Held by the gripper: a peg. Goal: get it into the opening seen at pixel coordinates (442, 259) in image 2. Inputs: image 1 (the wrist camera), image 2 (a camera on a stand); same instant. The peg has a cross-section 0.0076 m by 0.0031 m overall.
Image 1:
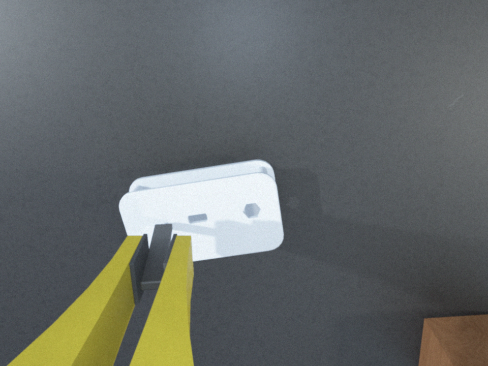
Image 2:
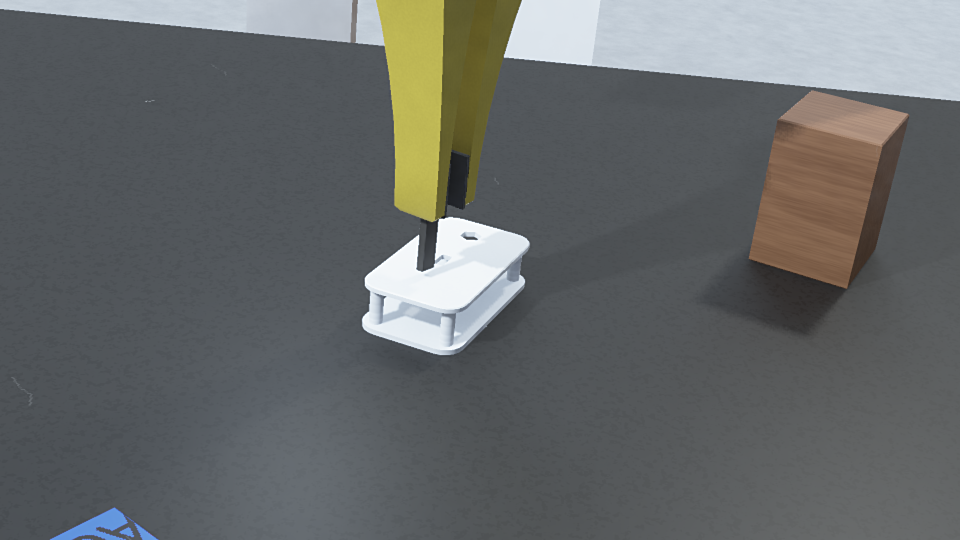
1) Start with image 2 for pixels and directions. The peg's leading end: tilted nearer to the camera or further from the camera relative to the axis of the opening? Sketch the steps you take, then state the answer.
If it were straight, the peg would be seen about 63° from end-on
It's seen about 71° from end-on
Its rear end leans 71 - 63 = 8° further from the camera, so its leading end points nearer to the camera
Answer: nearer
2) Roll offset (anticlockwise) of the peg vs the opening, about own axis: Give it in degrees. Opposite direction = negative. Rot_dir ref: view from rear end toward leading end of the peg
-9
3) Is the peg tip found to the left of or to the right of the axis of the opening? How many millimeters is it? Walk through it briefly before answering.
Leading end at [425, 269], opening at [442, 259]
Gap along the axis ≈ 2.5 mm
Pushed straight in, it lands at [424, 275]
Its miss has a component of 16.6 px to the left
Scale that way ≈ 2.77 px/mm
Offset = 16.6 / 2.77 = 6.0 mm
Answer: 6.0 mm left
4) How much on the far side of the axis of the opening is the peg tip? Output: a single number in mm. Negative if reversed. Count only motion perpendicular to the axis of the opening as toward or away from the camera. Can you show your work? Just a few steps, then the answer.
Image 2: leading end at [425, 269], opening at [442, 259]
Image 1: leading end at [163, 226], opening at [197, 218]
Let g be the gap along the axis, d the offset away from image 2's camera, and s the offset to the right in image 2
s ≈ -6.0 mm
In image 2 it looks -3.9 mm out along the axis: 0.9 g + 0.44 d = -3.9
In image 1 it looks 6.8 mm out along the axis: 0.47 g - 0.65 d + 0.59 s = 6.8
Solving: g = 2.5 mm, d = -14.1 mm
Answer: -14.1
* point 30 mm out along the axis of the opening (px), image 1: [188, 255]
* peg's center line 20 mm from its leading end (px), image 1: [159, 247]
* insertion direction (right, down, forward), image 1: [0.00, -0.38, 0.93]
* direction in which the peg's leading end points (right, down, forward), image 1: [-0.12, -0.31, 0.94]
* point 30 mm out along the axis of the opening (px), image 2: [449, 184]
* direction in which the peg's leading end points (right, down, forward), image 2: [-0.10, 0.94, 0.32]
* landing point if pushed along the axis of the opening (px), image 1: [164, 224]
